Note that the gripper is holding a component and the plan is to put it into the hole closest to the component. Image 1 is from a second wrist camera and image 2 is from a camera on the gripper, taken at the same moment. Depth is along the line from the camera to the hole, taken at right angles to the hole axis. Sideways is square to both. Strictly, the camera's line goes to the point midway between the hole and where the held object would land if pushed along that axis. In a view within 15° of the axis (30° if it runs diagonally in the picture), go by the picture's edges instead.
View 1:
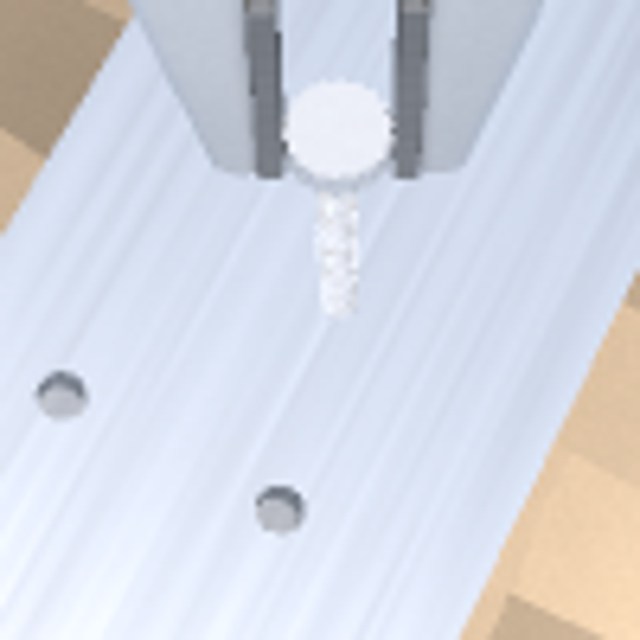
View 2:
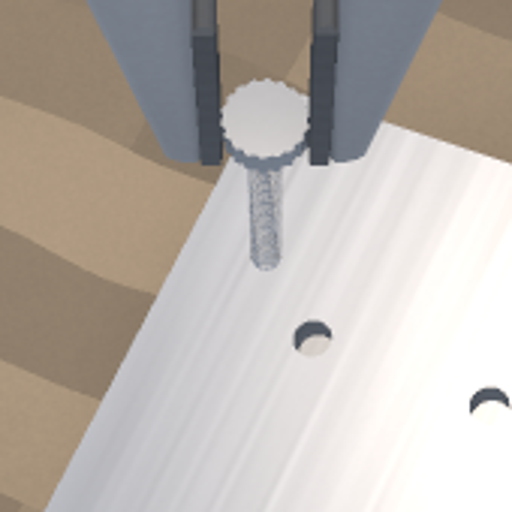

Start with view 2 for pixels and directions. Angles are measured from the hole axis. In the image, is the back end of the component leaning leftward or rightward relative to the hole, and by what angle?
Rightward, 8.4°

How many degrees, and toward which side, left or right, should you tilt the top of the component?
8.4 degrees, left

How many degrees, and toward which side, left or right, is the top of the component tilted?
8.4 degrees, right

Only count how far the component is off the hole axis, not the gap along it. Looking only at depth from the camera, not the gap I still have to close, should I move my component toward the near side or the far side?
Toward the far side.

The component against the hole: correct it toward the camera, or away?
away

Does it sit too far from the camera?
No.

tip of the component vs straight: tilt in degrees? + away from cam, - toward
+5.1°

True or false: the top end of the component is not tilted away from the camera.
True
